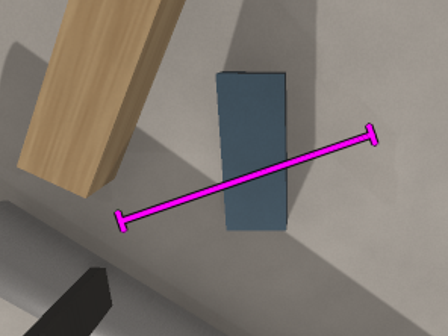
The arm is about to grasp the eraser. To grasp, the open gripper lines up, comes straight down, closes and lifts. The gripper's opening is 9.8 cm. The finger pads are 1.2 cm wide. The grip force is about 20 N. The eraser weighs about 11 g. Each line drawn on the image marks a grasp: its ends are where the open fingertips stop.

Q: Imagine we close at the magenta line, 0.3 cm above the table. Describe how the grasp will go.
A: It's held firmly, and lifts cleanly.
